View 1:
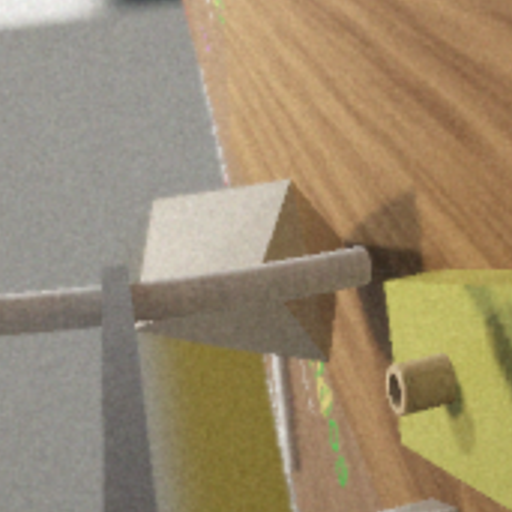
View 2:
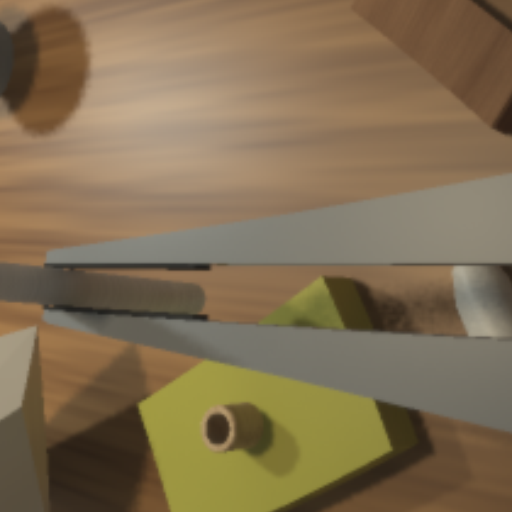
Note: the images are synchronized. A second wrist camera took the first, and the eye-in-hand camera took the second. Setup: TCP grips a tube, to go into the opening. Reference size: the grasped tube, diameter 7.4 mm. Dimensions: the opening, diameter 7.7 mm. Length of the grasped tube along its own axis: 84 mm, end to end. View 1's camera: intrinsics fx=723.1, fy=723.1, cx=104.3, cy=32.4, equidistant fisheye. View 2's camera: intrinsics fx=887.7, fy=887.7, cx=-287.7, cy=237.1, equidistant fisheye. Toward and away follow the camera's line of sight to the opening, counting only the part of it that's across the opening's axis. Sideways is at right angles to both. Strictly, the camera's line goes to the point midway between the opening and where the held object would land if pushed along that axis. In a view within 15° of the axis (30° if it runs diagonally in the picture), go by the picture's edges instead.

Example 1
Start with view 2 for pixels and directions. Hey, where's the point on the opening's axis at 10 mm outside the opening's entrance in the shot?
(191, 432)
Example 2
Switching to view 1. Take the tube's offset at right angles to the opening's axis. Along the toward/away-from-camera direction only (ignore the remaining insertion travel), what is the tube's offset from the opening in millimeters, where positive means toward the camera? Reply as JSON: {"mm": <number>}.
{"mm": 16}
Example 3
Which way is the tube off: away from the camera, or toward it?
toward
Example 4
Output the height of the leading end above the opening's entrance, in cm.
0.7 cm
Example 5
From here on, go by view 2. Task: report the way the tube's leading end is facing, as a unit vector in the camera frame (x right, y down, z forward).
[0.92, 0.10, 0.38]
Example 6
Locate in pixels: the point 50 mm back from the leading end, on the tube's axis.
(46, 285)
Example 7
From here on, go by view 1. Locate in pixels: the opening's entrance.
(395, 391)
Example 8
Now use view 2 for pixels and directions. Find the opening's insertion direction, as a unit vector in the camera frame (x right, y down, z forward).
[0.94, 0.06, 0.33]
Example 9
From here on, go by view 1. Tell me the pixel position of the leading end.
(363, 265)
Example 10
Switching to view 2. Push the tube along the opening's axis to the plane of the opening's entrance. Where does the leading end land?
(211, 299)
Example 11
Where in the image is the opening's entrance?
(217, 429)
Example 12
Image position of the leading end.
(193, 299)
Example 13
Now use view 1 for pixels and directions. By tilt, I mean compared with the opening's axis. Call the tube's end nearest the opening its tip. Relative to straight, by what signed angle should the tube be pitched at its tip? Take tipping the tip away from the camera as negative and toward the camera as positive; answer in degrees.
+4°
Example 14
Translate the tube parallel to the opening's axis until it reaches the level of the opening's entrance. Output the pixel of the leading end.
(399, 258)
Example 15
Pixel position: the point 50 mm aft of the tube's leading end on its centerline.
(96, 306)
